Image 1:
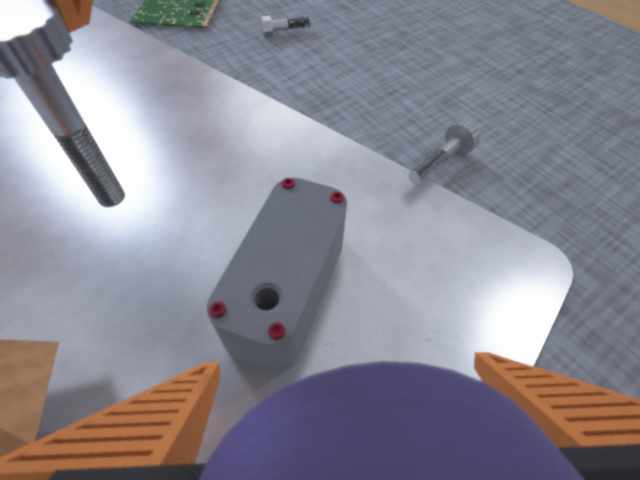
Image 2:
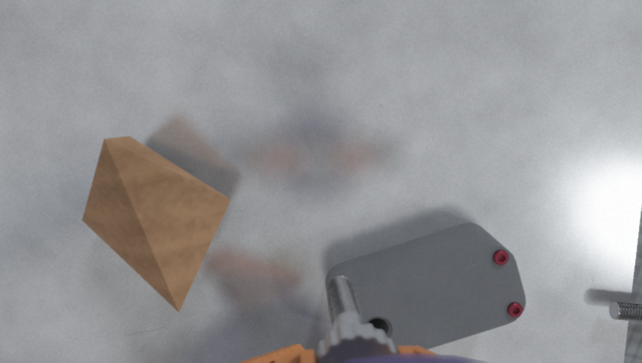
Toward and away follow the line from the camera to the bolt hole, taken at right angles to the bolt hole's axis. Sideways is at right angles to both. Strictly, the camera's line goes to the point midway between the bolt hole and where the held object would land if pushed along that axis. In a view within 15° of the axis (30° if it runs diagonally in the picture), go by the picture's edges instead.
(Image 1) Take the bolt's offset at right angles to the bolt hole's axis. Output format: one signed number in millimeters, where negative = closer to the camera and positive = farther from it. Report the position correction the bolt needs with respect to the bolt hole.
-26.4
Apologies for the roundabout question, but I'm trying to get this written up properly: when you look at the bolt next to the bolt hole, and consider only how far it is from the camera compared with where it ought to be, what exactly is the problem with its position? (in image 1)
It's too far from the camera
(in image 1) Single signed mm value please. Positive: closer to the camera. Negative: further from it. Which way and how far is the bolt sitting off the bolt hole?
-26.4
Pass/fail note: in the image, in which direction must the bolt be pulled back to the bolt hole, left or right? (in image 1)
Right
